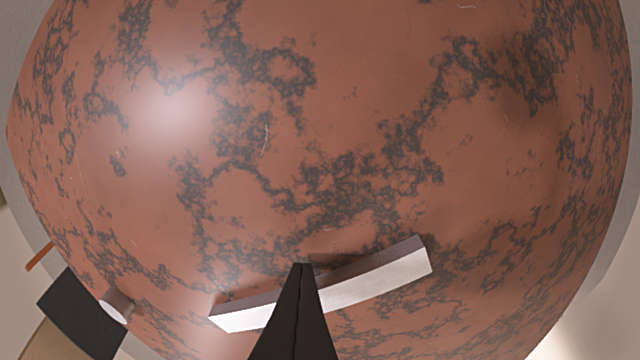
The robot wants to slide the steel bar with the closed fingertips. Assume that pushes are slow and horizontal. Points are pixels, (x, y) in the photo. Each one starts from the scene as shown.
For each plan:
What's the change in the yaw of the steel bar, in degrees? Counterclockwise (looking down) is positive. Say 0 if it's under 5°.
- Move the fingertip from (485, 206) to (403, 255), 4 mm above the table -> 0
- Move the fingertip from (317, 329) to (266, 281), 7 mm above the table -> -31
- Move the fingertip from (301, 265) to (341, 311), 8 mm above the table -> -28
